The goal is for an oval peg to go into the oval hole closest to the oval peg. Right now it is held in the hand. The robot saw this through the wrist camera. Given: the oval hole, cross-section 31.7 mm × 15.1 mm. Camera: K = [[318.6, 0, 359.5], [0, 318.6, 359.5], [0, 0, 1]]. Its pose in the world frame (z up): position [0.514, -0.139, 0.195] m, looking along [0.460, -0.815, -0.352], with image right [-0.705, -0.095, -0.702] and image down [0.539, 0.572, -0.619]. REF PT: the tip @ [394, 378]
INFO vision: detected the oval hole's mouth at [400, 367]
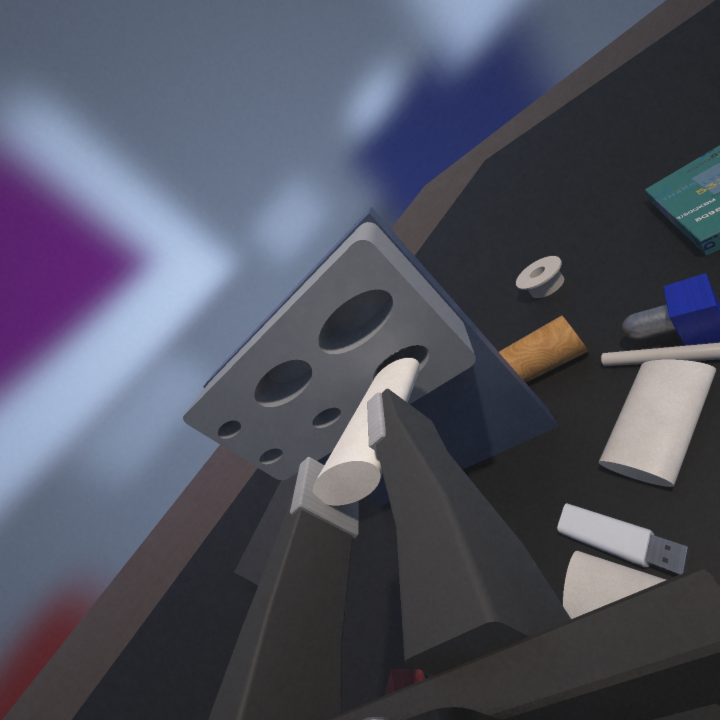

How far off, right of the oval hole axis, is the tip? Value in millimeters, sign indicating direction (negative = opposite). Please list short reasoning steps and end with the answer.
Tip at [394, 378], oval hole at [400, 367]
Gap along the axis ≈ 4.9 mm
Pushed straight in, it lands at [394, 372]
Its miss has a component of 5.6 px left
Scale that way ≈ 2.01 px/mm
Offset = 5.6 / 2.01 = 2.8 mm
Answer: -2.8
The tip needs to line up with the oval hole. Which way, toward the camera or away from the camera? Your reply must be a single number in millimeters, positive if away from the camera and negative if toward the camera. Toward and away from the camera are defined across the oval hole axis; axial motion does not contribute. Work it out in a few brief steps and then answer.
Tip at [394, 378], oval hole at [400, 367]
Gap along the axis ≈ 4.9 mm
Pushed straight in, it lands at [394, 372]
Its miss has a component of 4.9 px away from the camera
Scale that way ≈ 1.61 px/mm
Offset = 4.9 / 1.61 = 3.0 mm
Answer: -3.0
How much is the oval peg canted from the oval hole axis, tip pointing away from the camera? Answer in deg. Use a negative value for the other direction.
+7
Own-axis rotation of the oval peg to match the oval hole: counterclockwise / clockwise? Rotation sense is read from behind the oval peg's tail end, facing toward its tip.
clockwise
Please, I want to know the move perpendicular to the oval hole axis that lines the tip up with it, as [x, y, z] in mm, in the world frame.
[-4.1, 0.0, 0.5]
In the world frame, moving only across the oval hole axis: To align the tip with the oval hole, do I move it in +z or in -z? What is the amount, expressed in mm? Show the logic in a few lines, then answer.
Move right ≈ 2.8 mm, along [-0.75, 0.00, -0.66]
Move away from the camera ≈ -3.0 mm, along [0.66, 0.00, -0.75]
z: 2.8 × -0.66 + -3.0 × -0.75 = 0.4 mm
Answer: +z, 0.4 mm
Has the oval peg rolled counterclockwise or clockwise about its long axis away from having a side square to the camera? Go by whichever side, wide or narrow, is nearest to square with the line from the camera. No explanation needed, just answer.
clockwise
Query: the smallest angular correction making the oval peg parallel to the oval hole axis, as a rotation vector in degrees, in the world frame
[-14, 0, 5]
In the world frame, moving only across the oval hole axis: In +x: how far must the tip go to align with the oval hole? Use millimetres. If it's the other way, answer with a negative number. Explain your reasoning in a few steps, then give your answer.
Move right ≈ 2.8 mm, along [-0.75, 0.00, -0.66]
Move away from the camera ≈ -3.0 mm, along [0.66, 0.00, -0.75]
x: 2.8 × -0.75 + -3.0 × 0.66 = -4.1 mm
Answer: -4.1
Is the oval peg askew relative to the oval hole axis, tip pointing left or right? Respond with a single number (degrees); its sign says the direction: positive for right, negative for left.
+13
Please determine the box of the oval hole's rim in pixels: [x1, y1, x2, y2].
[374, 346, 427, 385]
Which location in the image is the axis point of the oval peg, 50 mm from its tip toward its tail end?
[361, 447]
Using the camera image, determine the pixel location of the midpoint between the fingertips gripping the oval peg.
[362, 447]
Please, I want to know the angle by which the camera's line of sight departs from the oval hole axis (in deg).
36°
